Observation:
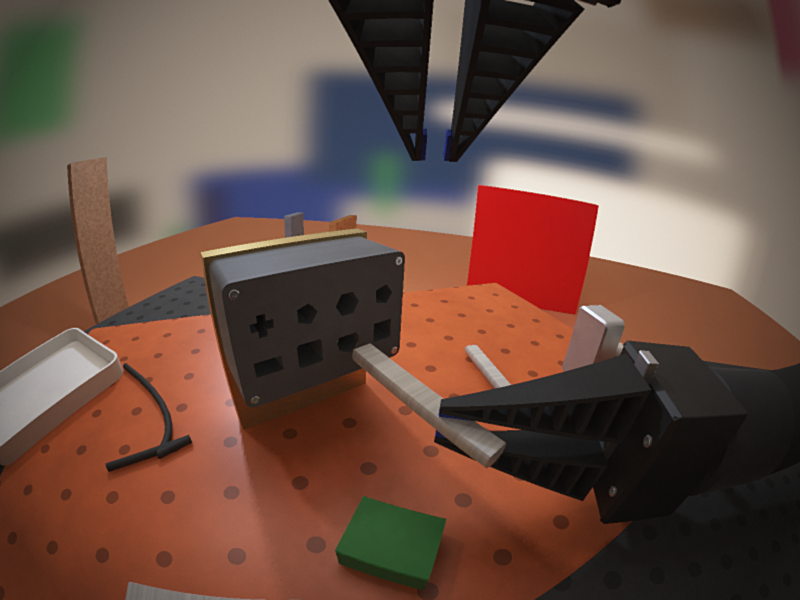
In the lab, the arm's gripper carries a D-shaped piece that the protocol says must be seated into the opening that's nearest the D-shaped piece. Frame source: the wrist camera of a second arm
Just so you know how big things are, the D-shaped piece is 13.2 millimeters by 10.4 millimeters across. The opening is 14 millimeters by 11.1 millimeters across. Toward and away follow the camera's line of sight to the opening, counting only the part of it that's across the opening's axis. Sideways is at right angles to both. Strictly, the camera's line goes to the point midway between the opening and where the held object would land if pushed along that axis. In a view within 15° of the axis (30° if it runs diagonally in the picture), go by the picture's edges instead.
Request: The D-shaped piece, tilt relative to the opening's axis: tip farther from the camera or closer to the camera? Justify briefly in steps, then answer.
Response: If it were straight, the D-shaped piece would be seen about 45° from end-on
It's seen about 48° from end-on
Its rear end leans 48 - 45 = 3° farther from the camera, so its tip points closer to the camera
Answer: Closer
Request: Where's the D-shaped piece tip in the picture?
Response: (362, 352)
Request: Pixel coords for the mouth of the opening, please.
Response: (348, 341)
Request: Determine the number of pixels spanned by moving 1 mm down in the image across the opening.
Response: 1.7
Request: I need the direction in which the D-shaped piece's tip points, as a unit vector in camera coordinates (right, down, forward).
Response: [-0.65, -0.37, 0.66]
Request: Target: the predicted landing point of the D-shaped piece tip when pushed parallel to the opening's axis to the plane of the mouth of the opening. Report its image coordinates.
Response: (351, 343)
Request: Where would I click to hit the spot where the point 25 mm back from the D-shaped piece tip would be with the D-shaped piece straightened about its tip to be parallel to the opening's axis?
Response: (389, 374)
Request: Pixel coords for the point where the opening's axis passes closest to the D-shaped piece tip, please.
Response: (358, 350)
